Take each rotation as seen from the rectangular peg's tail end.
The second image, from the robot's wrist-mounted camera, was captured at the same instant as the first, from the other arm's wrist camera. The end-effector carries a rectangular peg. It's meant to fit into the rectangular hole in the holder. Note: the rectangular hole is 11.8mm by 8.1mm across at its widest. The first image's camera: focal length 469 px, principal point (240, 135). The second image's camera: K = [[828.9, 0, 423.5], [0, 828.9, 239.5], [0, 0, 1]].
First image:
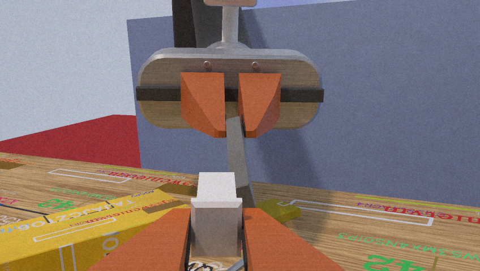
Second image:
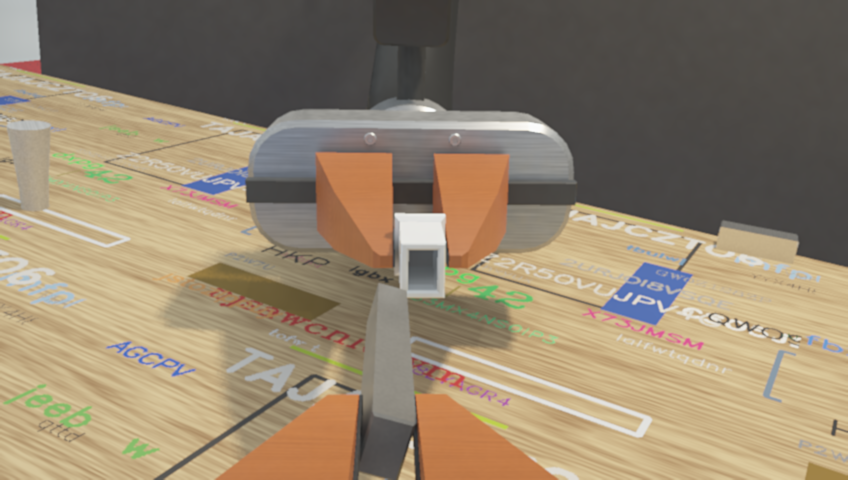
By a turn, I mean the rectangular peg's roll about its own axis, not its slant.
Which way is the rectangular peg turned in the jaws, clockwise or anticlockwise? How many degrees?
16° clockwise
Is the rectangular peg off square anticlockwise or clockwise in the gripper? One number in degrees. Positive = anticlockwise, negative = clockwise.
-16
